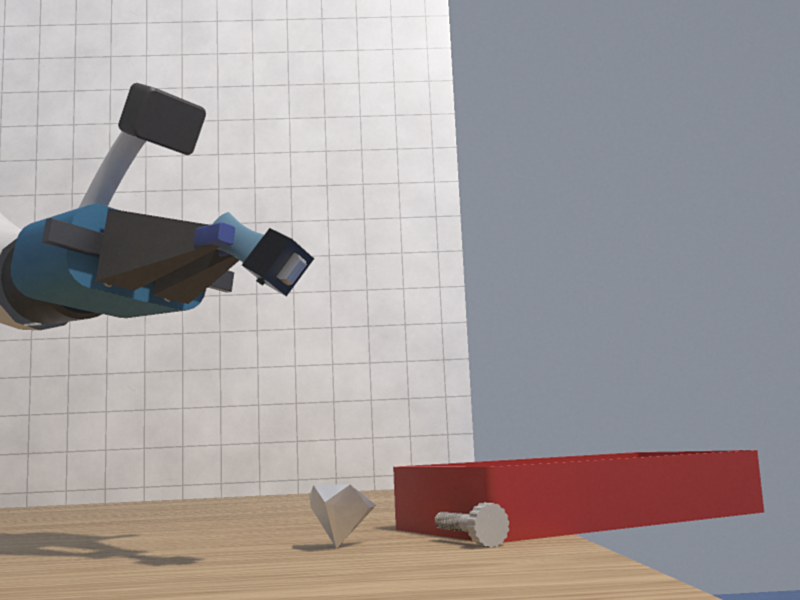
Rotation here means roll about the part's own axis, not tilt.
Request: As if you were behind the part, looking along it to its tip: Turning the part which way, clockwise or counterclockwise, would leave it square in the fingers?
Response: clockwise
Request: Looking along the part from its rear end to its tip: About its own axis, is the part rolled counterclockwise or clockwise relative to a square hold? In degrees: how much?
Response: counterclockwise, 18°
